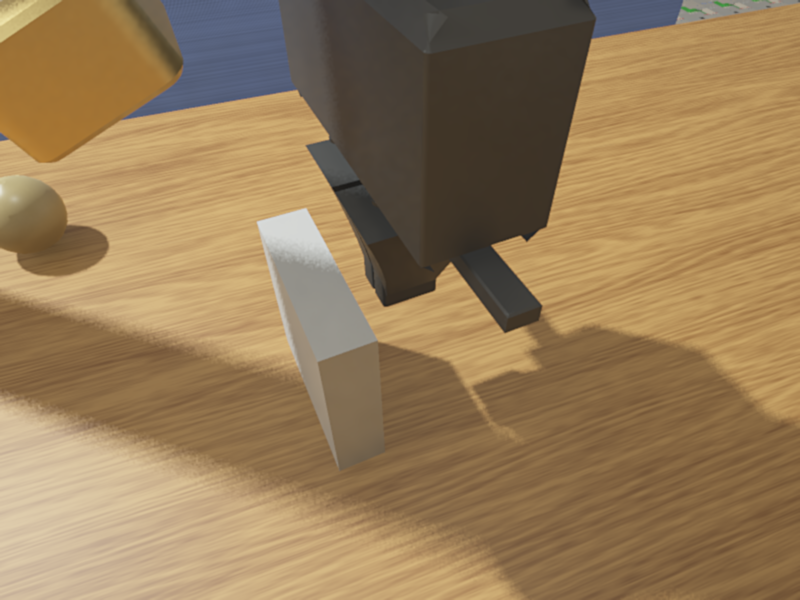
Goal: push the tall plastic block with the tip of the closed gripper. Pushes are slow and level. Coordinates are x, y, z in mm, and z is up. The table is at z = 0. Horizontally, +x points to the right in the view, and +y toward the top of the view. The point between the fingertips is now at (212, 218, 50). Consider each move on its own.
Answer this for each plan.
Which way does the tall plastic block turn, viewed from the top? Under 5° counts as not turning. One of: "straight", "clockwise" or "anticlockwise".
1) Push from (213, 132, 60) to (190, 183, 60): straight
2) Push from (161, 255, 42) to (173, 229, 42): straight
